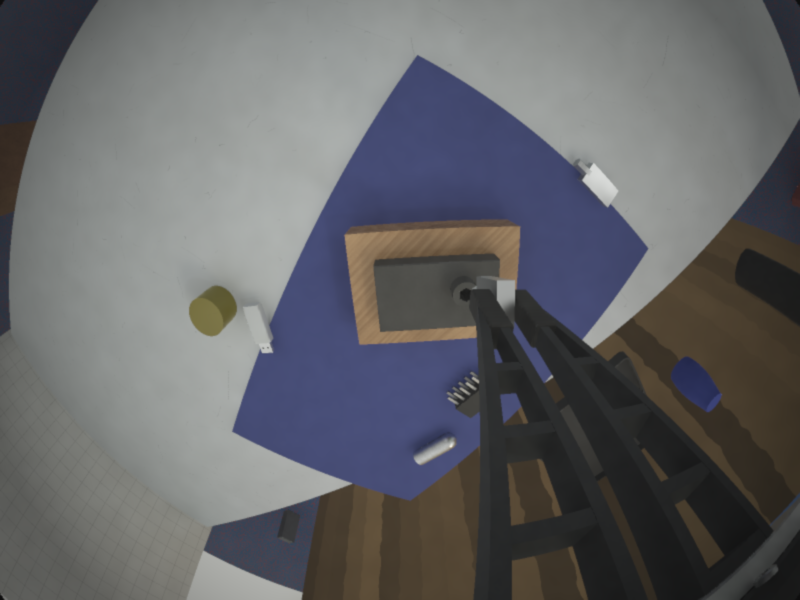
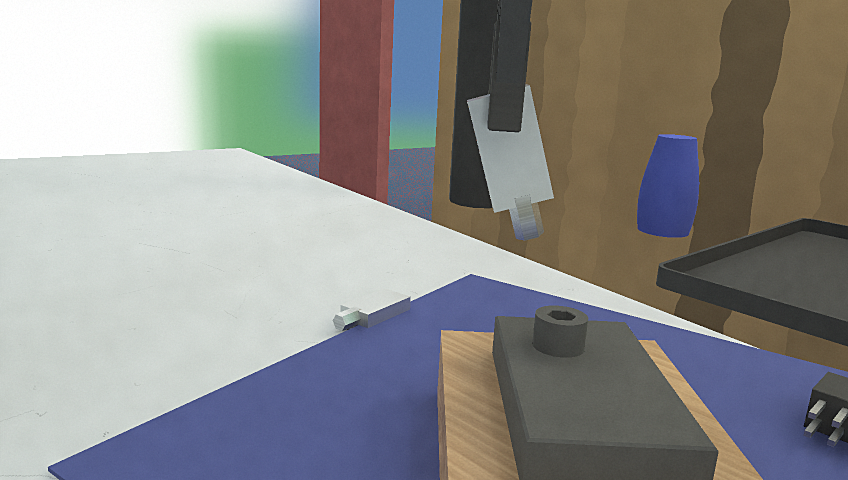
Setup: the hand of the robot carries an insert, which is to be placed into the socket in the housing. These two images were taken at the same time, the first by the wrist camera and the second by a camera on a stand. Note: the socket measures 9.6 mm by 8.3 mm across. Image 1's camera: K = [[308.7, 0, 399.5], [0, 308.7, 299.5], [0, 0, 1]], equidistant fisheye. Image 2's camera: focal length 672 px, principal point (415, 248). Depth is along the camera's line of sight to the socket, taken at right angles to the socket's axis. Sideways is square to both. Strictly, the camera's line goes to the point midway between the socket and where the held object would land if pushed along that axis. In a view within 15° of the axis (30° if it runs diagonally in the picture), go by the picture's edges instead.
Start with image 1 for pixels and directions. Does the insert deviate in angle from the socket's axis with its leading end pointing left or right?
left
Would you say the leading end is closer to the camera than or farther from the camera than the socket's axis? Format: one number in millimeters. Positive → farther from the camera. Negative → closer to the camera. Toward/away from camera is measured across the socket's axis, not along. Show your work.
Image 1: leading end at (478, 292), socket at (466, 295)
Image 2: leading end at (530, 235), socket at (561, 315)
Let g be the gap along the axis, d the offset away from image 1's camera, and s the offset to the right in image 1
s ≈ 7.2 mm
In image 1 it looks 1.9 mm out along the axis: 0.44 g + 0.89 d - 0.04 s = 1.9
In image 2 it looks 24.2 mm out along the axis: 0.93 g + 0.23 d + 0.27 s = 24.2
Solving: g = 26.6 mm, d = -10.7 mm
Answer: -10.7
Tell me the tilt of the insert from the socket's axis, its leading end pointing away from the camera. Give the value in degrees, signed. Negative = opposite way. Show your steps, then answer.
Leading end at (478, 292)
30 mm back along its center line: (494, 299)
If it were straight, that would be at (493, 318)
The difference has a component of 15.1 px closer to the camera
At about 1.88 px/mm, that's 15.1 / 1.88 = 8.0 mm
Its rear end leans asin(8.0 / 30) = 15° that way, so its leading end points farther from the camera
Answer: 15
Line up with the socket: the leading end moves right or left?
left
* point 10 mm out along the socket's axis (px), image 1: (469, 301)
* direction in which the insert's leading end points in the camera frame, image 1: [0.02, -0.12, 0.99]
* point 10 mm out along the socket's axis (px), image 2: (564, 286)
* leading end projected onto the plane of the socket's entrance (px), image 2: (522, 311)
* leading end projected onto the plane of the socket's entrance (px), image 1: (468, 276)
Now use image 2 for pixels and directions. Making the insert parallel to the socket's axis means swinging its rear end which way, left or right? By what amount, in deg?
17 degrees right
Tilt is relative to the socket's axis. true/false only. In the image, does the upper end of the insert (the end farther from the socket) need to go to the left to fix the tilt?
false
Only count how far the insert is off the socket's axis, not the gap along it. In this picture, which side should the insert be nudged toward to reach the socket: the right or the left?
It should be nudged toward the right.
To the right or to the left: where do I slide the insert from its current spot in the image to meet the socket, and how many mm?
To the right, 12.9 mm
